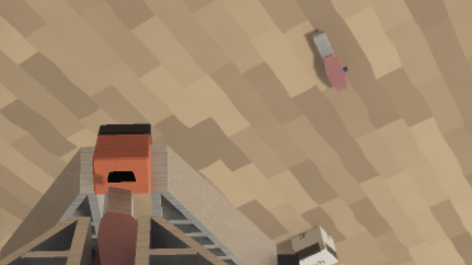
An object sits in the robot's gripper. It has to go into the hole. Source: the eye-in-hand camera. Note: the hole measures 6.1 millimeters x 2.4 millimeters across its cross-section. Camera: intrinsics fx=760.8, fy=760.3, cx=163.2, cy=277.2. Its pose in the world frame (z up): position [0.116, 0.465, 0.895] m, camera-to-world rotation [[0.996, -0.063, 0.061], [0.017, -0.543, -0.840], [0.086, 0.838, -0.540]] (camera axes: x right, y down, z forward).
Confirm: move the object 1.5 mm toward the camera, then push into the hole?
Not yet. Turn the object 12.9° counterclockwise, as seen from its back end. Then make that move, and push it straight in.
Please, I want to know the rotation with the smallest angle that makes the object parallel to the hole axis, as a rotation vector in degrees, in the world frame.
[0, -2, 1]
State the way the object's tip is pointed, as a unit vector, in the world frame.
[0.05, -0.47, -0.88]
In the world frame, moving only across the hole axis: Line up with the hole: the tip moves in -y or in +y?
+y
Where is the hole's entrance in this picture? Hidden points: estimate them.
x=121, y=176
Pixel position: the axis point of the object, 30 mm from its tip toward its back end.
x=116, y=261
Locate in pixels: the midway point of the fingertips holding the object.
x=116, y=247
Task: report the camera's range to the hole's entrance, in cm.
16.0 cm
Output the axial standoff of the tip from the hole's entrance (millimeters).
5.0 mm
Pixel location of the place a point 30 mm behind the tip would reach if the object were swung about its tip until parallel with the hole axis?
x=110, y=263
